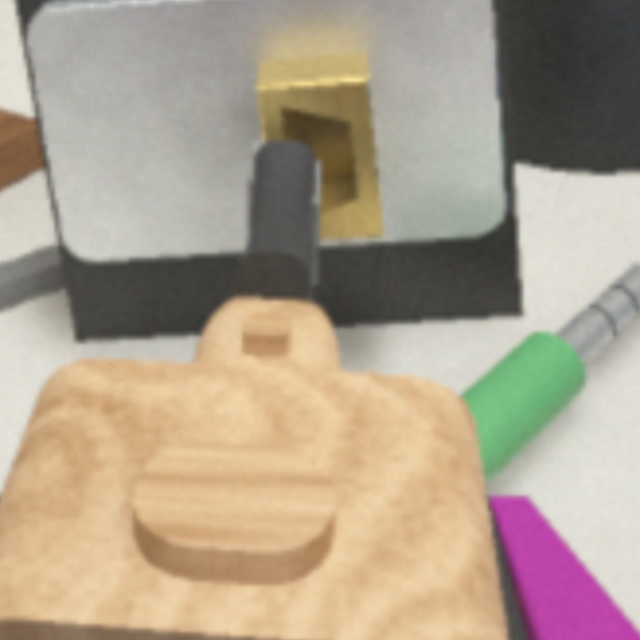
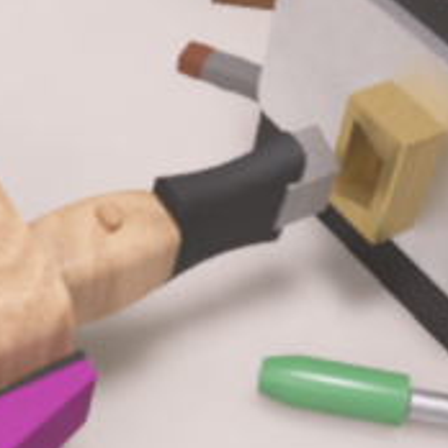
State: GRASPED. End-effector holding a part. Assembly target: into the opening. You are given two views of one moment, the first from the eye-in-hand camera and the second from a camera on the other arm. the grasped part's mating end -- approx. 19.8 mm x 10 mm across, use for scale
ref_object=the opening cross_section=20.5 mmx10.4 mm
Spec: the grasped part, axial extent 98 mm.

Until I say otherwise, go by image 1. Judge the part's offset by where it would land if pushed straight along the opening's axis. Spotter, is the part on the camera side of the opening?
No
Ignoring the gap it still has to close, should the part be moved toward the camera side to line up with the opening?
Yes
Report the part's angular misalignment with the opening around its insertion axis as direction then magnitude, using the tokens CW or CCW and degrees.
CW 7
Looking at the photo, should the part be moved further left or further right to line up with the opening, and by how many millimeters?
Further right, 4.9 mm
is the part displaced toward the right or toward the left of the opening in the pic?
toward the left
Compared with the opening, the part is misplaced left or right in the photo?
Left
